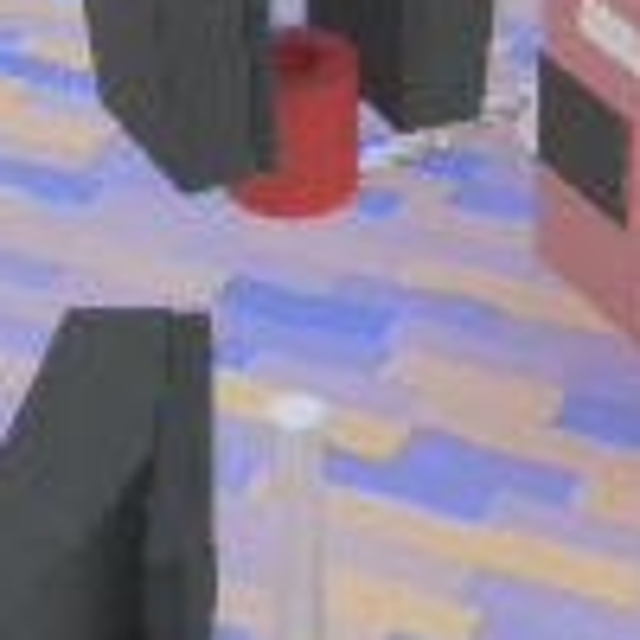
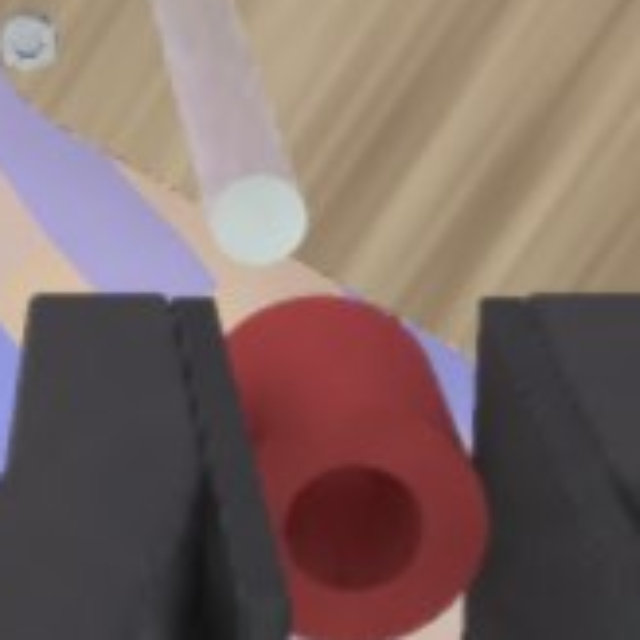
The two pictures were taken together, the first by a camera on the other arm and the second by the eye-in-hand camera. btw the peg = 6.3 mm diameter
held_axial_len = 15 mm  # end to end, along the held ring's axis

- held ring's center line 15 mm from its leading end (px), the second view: [353, 527]
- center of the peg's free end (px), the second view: [258, 220]
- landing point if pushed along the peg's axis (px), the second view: [259, 220]
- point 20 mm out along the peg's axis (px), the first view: [292, 256]
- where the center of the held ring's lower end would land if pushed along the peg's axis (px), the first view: [295, 410]
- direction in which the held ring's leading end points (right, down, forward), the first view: [0.02, 0.89, 0.46]
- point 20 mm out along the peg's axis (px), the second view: [296, 343]
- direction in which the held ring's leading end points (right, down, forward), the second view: [0.03, -0.28, 0.96]
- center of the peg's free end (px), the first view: [295, 410]
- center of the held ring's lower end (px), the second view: [316, 406]
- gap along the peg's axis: 0.029 m
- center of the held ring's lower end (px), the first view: [291, 185]
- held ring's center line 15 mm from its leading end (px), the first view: [288, 59]
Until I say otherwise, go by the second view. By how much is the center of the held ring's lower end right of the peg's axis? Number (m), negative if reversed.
0.000
